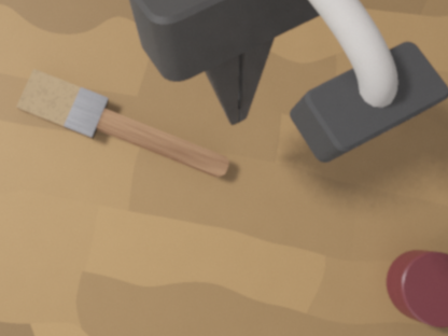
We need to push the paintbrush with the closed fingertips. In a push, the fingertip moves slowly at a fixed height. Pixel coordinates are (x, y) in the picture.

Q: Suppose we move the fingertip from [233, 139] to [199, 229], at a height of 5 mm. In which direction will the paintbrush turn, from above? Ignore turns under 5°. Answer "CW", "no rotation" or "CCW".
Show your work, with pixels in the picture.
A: In the picture, it goes mostly down.
The center of mass is at [108, 122].
The push's line passes right of the center of mass.
Pushing down, right of the center of mass, turns it clockwise.
Answer: CW
